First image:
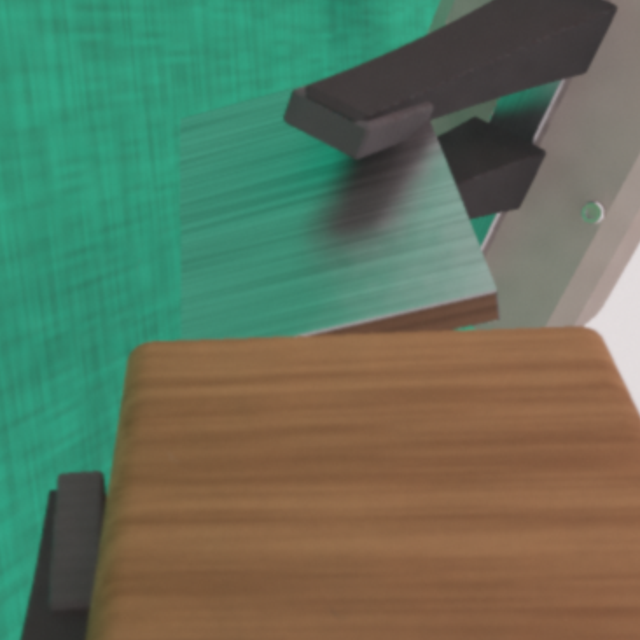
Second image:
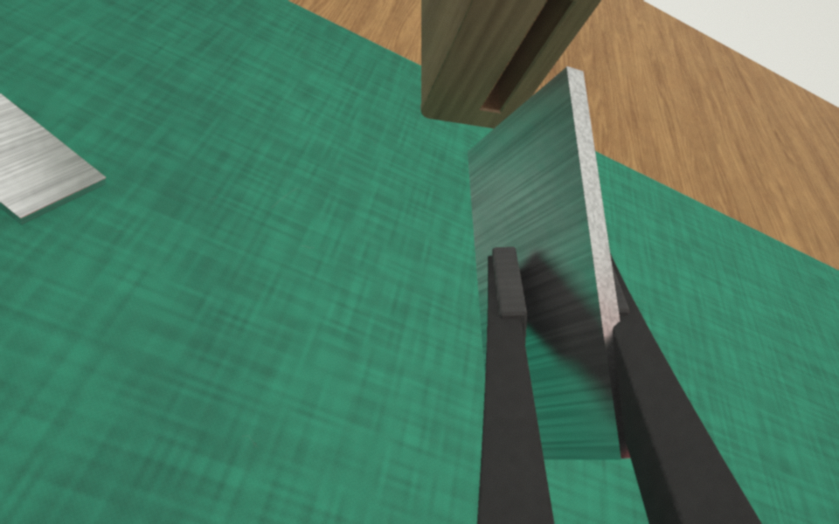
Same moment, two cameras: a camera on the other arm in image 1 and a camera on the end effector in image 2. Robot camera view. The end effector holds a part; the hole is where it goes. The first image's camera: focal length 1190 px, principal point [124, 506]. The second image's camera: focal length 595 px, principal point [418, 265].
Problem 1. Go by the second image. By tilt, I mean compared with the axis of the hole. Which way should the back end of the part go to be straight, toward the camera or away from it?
Toward the camera, by 3.5°.
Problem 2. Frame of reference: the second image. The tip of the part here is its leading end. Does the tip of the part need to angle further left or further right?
Further right
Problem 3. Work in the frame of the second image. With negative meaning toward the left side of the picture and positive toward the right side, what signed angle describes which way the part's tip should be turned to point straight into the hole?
+2.2°
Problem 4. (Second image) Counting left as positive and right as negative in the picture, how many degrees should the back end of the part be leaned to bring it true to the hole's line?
2.2°
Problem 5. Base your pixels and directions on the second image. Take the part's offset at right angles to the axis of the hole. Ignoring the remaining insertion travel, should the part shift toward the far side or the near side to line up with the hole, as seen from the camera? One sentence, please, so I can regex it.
It should shift toward the near side.
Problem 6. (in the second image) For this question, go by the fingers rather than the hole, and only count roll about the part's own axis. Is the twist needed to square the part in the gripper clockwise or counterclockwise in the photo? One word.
counterclockwise
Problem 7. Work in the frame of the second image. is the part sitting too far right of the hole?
no
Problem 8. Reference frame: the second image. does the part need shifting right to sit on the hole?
yes
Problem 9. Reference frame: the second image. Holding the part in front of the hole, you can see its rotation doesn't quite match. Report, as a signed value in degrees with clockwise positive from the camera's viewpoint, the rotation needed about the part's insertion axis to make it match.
-11.7 degrees
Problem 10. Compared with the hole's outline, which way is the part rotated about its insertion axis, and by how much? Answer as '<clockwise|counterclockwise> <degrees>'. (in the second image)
clockwise 11.7
